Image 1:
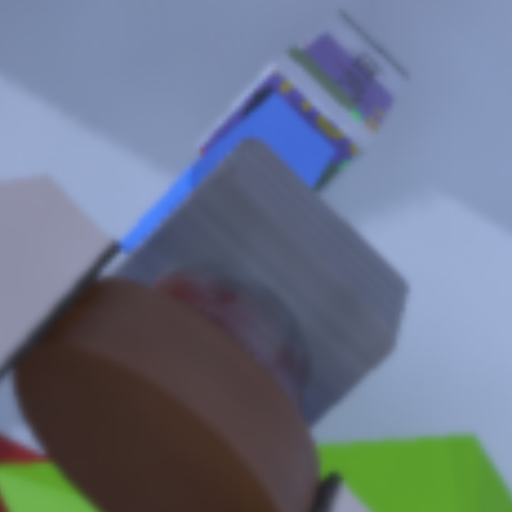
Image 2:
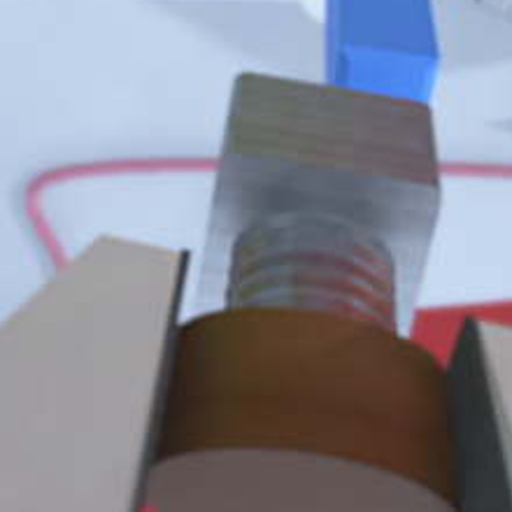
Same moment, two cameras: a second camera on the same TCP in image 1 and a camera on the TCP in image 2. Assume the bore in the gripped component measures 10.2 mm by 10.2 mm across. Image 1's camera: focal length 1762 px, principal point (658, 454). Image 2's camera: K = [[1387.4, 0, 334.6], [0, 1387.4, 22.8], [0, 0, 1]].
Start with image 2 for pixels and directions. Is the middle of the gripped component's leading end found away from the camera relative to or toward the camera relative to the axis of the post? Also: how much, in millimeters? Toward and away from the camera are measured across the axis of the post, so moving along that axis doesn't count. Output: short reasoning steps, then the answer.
Image 2: leading end at (317, 171), post at (382, 100)
Image 1: leading end at (258, 285), post at (194, 247)
Let g be the gap along the axis, d the offset away from image 2's camera, and s the offset to the right in image 2
s ≈ -6.3 mm
In image 2 it looks 6.1 mm out along the axis: 0.5 g + 0.86 d + 0.04 s = 6.1
In image 1 it looks -1.0 mm out along the axis: 0.26 g - 0.96 d + 0.15 s = -1.0
Solving: g = 8.6 mm, d = 2.4 mm
Answer: Away, 2.4 mm
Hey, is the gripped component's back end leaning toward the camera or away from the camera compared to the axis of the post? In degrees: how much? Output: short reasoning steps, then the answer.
Leading end at (317, 171)
30 mm back along its center line: (307, 382)
If it were straight, that would be at (315, 399)
The difference has a component of 16.1 px toward the camera
At about 10.77 px/mm, that's 16.1 / 10.77 = 1.5 mm
Its back end leans asin(1.5 / 30) = 3° that way, so its leading end points away from the camera
Answer: Toward, 3 deg
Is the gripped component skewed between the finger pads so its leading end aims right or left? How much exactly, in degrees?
0 deg
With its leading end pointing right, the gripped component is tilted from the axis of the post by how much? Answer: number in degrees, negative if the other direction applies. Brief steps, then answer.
Leading end at (317, 171)
30 mm back along its center line: (307, 382)
If it were straight, that would be at (315, 399)
The difference has a component of 7.4 px left
At about 13.91 px/mm, that's 7.4 / 13.91 = 0.5 mm
Its back end leans asin(0.5 / 30) = 1° that way, so its leading end points right
Answer: 1
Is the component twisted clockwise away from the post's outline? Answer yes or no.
Yes
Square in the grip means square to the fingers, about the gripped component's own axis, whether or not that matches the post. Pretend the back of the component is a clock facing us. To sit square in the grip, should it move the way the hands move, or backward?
It should move the way the hands move, 4°.
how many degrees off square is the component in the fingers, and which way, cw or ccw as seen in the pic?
4° ccw
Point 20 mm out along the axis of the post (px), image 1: (149, 298)
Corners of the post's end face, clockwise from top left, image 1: (189, 187), (255, 246), (198, 306), (132, 247)
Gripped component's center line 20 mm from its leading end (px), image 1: (218, 358)
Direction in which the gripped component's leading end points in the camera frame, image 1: [-0.07, -0.35, 0.93]
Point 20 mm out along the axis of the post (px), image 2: (391, 221)
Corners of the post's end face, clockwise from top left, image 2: (350, 62), (426, 72), (412, 137), (338, 128)
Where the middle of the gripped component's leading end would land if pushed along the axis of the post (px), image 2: (317, 124)
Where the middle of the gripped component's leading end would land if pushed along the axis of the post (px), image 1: (271, 264)
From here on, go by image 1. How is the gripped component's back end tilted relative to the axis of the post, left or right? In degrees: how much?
Left, 1 deg
